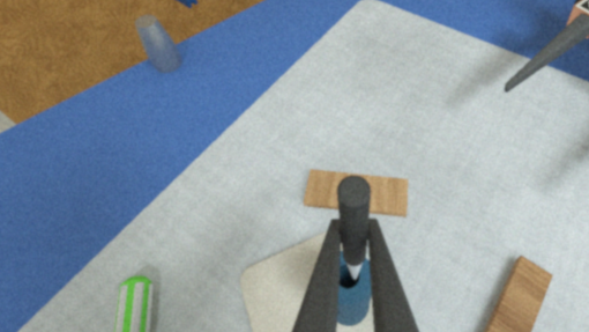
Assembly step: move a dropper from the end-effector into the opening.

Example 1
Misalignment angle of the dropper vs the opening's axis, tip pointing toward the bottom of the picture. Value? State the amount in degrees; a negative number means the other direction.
-1
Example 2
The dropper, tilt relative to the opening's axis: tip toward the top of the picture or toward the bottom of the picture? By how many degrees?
1° up
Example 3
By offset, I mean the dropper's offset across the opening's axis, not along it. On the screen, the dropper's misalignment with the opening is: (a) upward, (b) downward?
(b) downward
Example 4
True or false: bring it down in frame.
False
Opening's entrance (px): (347, 276)
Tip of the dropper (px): (354, 277)
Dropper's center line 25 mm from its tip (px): (354, 260)
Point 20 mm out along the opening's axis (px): (347, 262)
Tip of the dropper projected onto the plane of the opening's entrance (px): (354, 281)
